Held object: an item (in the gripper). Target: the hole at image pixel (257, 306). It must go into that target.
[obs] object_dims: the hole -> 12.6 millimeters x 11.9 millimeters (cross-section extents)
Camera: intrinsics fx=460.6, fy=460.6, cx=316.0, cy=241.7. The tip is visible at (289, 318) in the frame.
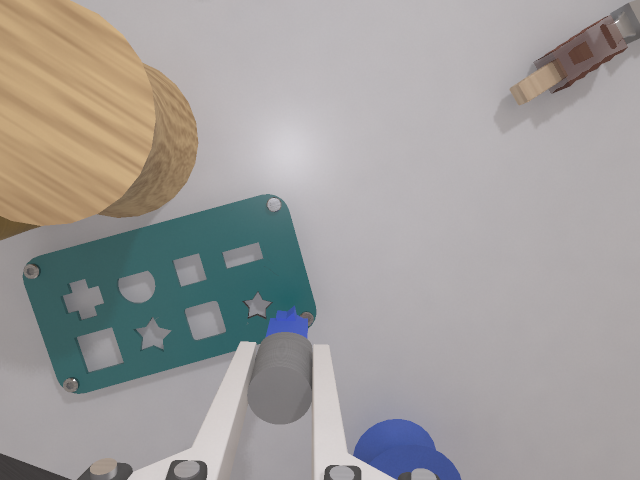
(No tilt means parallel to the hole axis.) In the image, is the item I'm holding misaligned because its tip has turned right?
Yes
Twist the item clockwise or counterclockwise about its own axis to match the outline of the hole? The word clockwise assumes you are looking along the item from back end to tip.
Counterclockwise
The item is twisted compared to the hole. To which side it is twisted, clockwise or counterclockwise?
Clockwise
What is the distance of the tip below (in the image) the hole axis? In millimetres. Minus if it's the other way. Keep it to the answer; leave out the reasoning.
1.6
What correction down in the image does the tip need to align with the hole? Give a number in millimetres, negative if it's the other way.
-1.6
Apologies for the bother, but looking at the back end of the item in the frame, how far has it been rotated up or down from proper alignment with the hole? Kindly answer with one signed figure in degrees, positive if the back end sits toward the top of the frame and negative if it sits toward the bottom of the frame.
-6°
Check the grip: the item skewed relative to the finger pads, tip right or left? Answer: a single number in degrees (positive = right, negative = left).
0
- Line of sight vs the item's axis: 21°
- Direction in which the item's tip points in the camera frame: [-0.01, -0.20, 0.98]
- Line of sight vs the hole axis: 14°
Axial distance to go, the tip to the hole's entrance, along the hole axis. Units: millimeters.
Can't tell exactly when looking along the axis: about 10 to 31 mm. A side view would help.
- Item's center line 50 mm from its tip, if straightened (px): (288, 362)
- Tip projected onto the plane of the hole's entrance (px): (290, 309)
